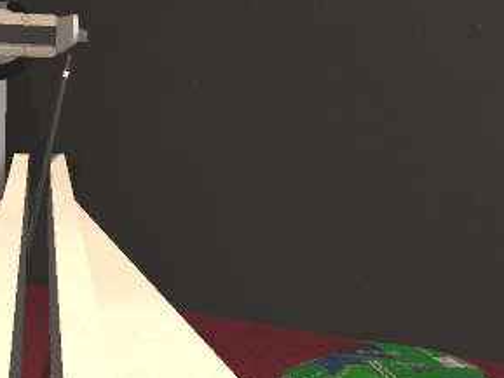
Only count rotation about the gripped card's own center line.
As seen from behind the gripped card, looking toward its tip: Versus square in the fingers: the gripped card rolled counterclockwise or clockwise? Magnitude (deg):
clockwise, 11 deg

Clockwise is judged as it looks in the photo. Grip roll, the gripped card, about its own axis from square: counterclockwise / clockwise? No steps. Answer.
clockwise

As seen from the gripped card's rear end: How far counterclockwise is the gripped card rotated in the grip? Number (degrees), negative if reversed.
-11
